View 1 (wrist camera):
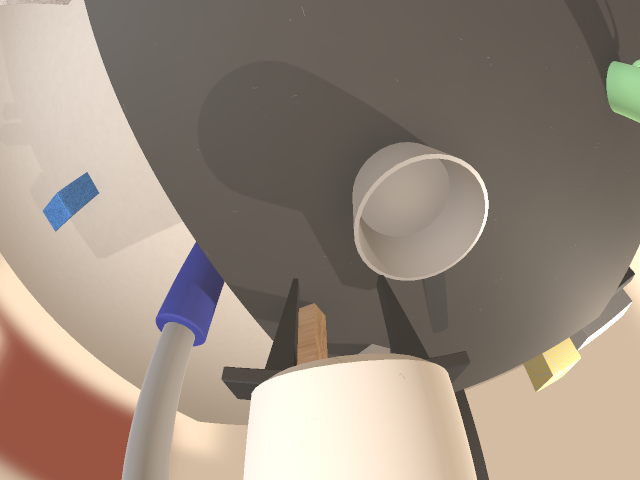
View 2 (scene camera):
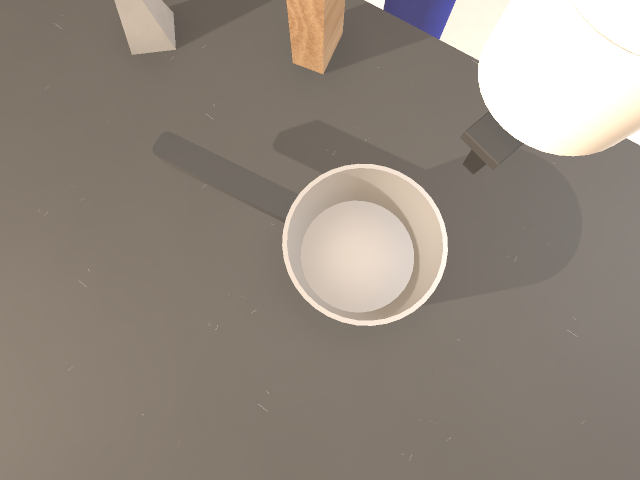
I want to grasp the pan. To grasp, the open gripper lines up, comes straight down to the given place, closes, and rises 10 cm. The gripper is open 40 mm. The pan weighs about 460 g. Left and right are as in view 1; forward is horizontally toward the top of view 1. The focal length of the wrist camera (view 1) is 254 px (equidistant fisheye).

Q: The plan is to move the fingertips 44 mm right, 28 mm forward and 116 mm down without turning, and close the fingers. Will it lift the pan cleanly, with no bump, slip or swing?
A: No.

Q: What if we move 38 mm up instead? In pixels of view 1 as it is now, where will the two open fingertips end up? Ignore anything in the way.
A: [296, 349] and [394, 344]

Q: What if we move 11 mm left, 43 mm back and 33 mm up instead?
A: [282, 378] and [355, 376]

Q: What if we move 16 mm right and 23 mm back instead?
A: [329, 310] and [398, 306]

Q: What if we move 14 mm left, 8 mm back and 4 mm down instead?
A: [274, 288] and [348, 286]

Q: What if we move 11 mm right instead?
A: [321, 282] and [398, 278]

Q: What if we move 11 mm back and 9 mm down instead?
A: [300, 286] and [371, 283]

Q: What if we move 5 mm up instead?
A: [298, 291] and [379, 287]

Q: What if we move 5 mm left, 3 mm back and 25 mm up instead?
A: [286, 327] and [376, 323]
